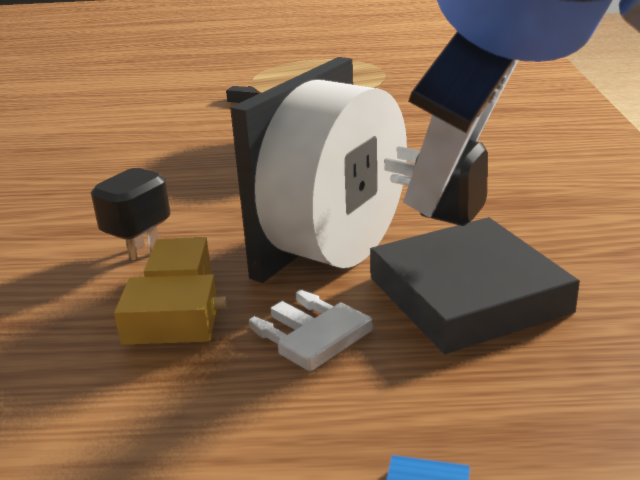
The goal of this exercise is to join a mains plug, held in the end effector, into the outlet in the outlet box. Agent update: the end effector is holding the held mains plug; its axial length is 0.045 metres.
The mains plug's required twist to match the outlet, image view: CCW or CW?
CW
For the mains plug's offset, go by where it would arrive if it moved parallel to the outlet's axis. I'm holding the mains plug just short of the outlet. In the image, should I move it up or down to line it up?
down
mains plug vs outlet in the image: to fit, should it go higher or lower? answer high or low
low
